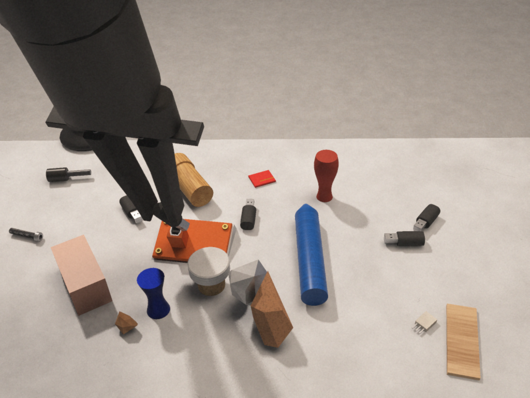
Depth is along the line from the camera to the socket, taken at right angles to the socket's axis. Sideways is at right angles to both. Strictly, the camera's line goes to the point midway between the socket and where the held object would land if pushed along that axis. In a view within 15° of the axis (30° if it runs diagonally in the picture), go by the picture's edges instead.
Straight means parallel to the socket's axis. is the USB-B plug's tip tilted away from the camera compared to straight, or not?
no
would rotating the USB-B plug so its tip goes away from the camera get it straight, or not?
yes
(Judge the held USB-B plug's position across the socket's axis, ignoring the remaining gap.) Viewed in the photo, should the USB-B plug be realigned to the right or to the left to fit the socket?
Left
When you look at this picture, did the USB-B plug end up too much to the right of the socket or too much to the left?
right
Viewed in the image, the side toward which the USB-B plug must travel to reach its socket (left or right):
Left
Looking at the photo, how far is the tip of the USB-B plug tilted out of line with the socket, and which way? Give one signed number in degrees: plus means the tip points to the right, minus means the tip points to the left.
27°
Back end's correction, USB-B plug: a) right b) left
a
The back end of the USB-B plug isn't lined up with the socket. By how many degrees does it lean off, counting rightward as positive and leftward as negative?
-27°
